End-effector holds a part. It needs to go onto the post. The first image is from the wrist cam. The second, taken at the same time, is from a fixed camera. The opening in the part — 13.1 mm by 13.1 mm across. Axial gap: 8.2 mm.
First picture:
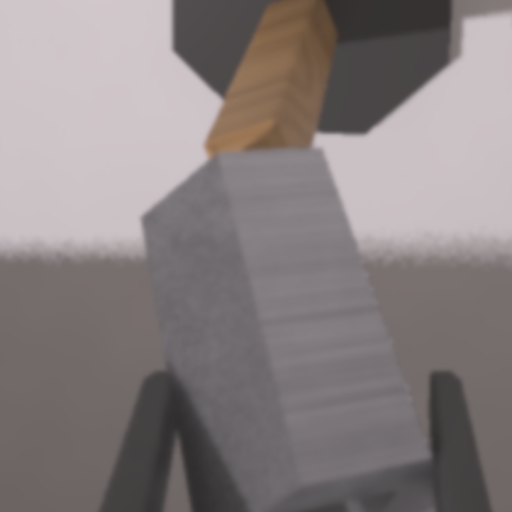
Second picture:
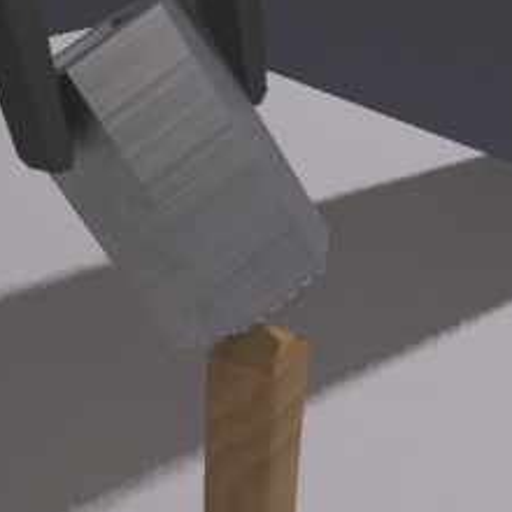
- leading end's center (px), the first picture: (245, 207)
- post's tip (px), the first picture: (251, 171)
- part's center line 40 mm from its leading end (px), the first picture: (322, 494)
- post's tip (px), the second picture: (259, 338)
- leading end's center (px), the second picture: (253, 289)
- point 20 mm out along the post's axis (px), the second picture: (265, 222)
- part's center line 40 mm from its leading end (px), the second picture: (103, 62)
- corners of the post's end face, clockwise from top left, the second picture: (214, 343), (245, 316), (302, 333), (273, 361)
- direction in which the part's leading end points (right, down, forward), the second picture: [0.51, 0.73, 0.46]
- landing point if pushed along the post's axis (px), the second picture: (251, 335)
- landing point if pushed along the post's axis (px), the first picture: (254, 180)
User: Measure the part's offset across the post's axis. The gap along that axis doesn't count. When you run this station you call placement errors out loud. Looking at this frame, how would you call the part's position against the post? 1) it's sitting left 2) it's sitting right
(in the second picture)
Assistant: 1
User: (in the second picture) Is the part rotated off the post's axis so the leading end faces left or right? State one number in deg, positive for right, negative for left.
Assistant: +35
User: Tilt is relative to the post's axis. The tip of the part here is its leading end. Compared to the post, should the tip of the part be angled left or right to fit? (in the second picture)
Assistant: Left.
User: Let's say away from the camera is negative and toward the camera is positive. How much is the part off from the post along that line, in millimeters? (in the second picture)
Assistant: -0.7 mm
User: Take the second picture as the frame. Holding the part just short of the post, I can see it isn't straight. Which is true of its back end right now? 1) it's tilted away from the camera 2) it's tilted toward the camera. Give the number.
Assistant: 1
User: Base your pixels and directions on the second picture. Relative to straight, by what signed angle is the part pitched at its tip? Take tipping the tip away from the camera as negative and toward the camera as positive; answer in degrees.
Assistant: +6°
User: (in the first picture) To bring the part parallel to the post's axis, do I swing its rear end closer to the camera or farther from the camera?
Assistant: closer
